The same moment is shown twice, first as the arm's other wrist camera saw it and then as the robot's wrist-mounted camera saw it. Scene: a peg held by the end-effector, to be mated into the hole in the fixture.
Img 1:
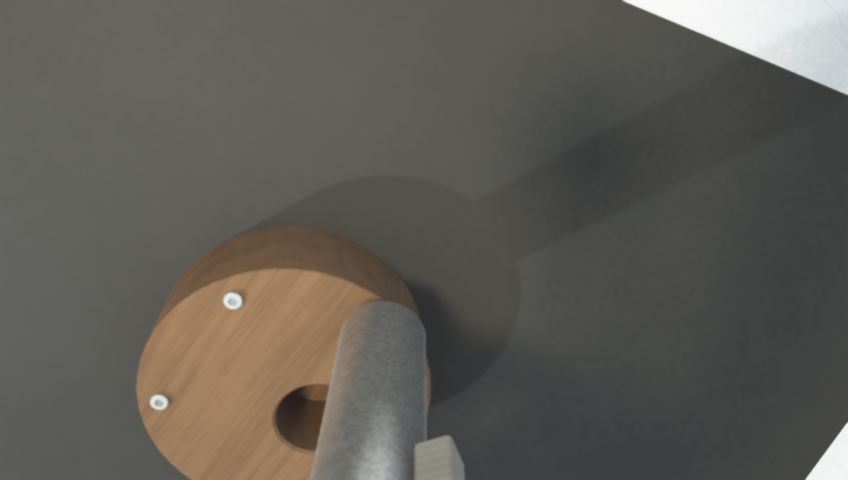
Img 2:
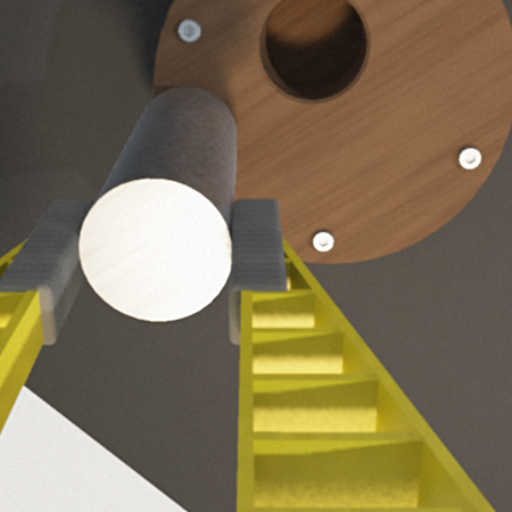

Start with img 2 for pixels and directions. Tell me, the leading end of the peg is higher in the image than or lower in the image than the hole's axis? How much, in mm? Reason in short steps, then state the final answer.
Leading end at (187, 137), hole at (312, 46)
Gap along the axis ≈ 4.1 mm
Pushed straight in, it lands at (189, 134)
Its miss has a component of 90.1 px toward the bottom of the picture
Scale that way ≈ 3.62 px/mm
Offset = 90.1 / 3.62 = 24.9 mm
=> lower, 24.9 mm

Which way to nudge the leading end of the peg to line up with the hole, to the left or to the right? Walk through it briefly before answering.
Leading end at (187, 137), hole at (312, 46)
Gap along the axis ≈ 4.1 mm
Pushed straight in, it lands at (189, 134)
Its miss has a component of 122.3 px to the left
Scale that way ≈ 3.56 px/mm
Offset = 122.3 / 3.56 = 34.4 mm
=> right

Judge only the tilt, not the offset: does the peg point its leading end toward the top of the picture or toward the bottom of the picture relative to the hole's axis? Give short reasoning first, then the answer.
Leading end at (187, 137)
50 mm back along its center line: (172, 192)
If it were straight, that would be at (152, 180)
The difference has a component of 11.3 px toward the bottom of the picture
At about 4.3 px/mm, that's 11.3 / 4.3 = 2.6 mm
Its tail end leans asin(2.6 / 50) = 3° that way, so its leading end points toward the top of the picture
=> up
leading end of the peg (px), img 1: (383, 338)
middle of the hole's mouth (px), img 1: (317, 420)
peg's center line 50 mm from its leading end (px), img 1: (373, 438)
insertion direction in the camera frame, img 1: [-0.10, -0.42, 0.90]
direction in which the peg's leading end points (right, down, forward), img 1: [0.00, -0.40, 0.92]
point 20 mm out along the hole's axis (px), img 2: (311, 53)
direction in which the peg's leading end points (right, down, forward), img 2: [0.02, -0.40, 0.92]
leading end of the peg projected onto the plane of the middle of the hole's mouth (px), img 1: (382, 332)
